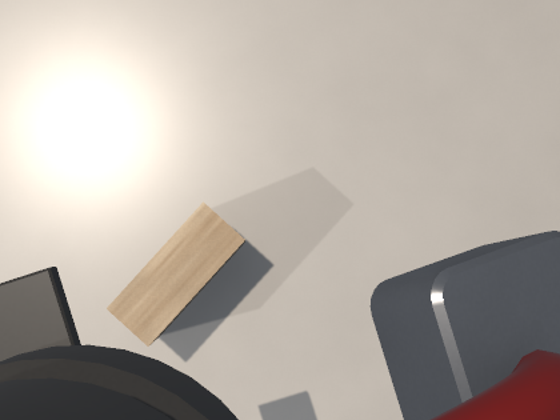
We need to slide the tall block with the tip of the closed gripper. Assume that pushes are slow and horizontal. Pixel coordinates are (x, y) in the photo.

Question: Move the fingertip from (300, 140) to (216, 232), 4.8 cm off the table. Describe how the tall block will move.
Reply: It slides along with almost no turn.
